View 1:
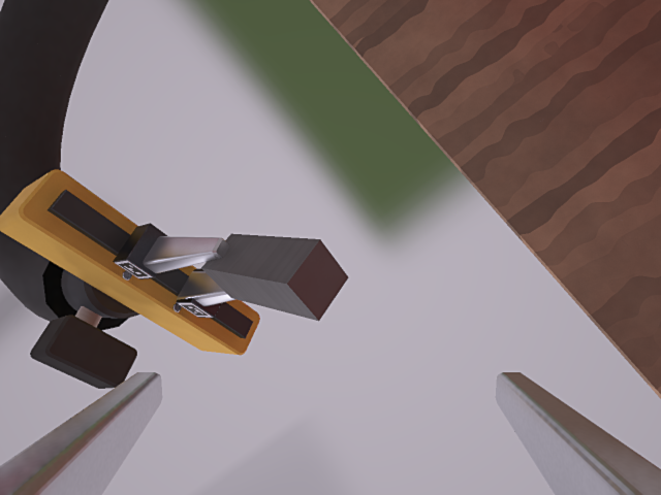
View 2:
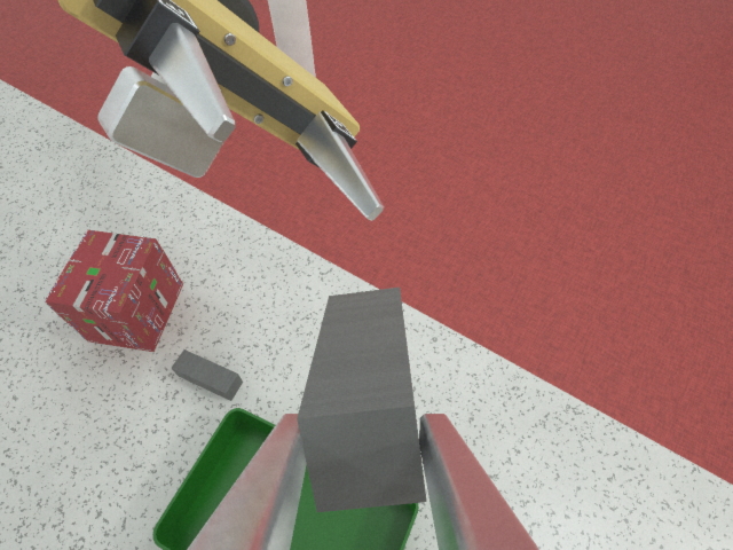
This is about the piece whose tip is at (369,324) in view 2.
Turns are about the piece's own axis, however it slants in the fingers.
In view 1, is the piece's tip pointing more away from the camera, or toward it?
toward

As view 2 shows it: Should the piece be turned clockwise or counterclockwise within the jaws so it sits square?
clockwise

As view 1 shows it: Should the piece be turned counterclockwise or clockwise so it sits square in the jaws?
counterclockwise

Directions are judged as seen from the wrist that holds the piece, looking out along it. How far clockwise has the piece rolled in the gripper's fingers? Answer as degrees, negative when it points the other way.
-8.1

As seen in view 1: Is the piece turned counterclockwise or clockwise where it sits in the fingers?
clockwise
